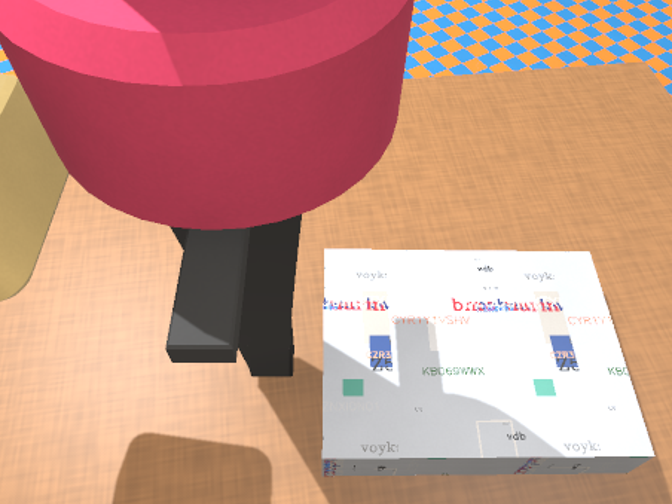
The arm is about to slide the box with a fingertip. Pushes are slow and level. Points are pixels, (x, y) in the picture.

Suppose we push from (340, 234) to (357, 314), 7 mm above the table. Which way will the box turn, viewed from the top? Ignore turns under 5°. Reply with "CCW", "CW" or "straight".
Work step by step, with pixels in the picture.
In the picture, it goes mostly down.
The center of mass is at (466, 354). Projected to the push's height, it's at (464, 359).
The push's line passes left of the center of mass.
Pushing down, left of the center of mass, turns it counterclockwise.
Answer: CCW
